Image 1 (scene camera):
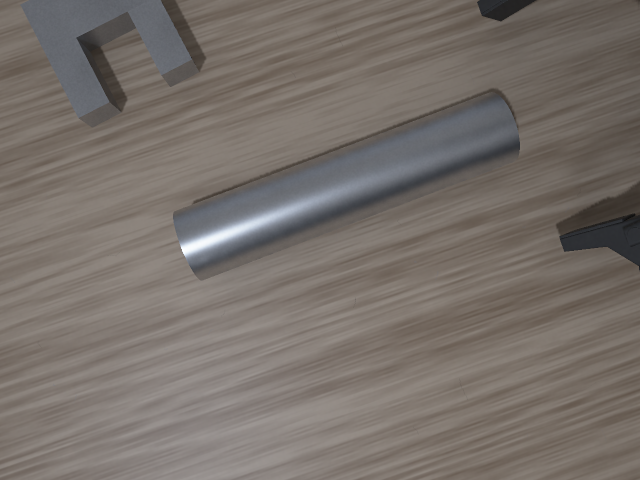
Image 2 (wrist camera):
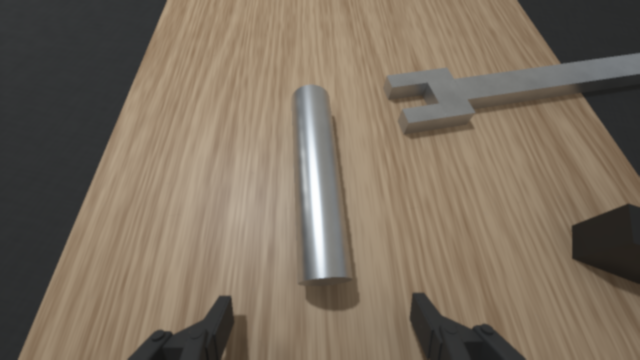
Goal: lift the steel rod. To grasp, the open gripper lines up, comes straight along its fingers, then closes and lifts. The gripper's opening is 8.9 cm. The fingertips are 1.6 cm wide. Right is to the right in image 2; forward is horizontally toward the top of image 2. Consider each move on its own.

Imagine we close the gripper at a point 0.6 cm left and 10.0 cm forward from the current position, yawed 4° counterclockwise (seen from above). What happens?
It's held firmly, and lifts cleanly.

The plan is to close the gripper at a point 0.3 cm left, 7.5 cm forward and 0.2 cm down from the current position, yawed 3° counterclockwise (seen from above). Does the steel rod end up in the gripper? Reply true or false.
true

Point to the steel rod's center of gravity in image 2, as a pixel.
(316, 174)
